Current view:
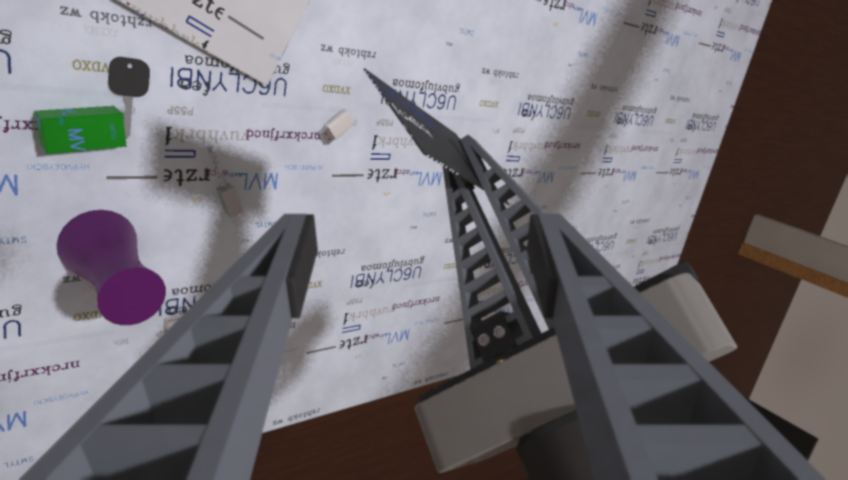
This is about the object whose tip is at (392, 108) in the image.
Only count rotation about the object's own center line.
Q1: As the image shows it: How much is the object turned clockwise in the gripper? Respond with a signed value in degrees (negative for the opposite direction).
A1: -10
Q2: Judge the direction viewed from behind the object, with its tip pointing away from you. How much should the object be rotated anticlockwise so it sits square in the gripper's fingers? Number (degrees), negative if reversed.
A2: 10
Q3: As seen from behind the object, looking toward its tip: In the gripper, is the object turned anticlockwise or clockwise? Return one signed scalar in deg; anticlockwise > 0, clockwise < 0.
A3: -10
